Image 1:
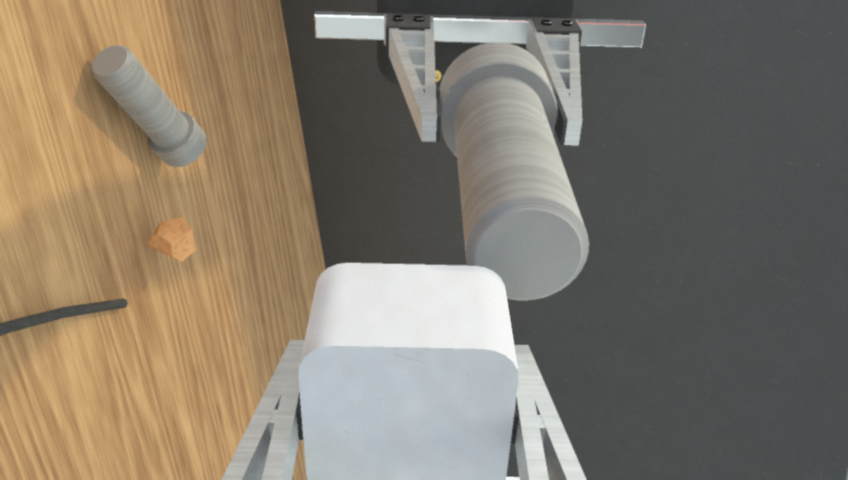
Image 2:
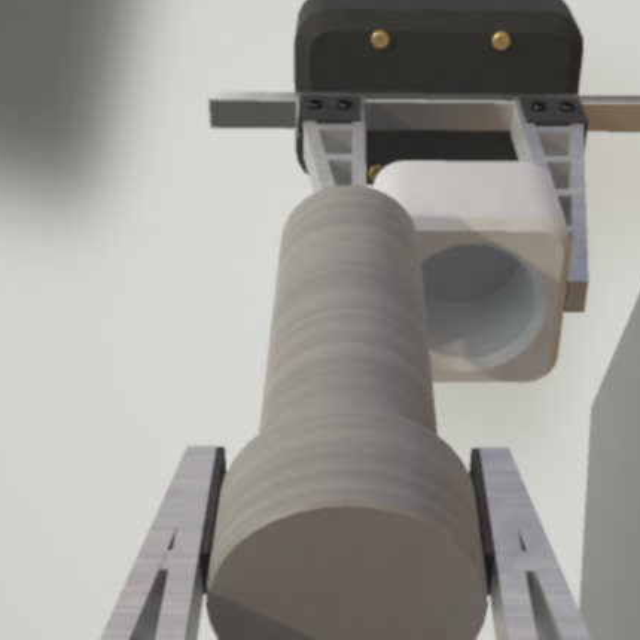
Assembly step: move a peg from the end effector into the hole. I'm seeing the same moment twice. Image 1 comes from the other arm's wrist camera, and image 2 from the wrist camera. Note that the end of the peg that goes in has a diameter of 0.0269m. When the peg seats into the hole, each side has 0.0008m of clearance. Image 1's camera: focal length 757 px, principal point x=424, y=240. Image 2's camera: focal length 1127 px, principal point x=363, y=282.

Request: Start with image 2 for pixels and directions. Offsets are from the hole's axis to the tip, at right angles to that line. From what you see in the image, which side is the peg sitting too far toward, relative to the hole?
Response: The left
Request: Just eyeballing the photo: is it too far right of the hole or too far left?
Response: It's too far left.
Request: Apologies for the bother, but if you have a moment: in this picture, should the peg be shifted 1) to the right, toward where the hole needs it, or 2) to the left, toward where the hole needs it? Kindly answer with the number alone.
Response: 1
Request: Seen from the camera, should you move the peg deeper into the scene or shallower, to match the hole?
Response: Deeper
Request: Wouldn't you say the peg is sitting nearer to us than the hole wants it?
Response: Yes
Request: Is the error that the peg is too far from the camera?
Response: No
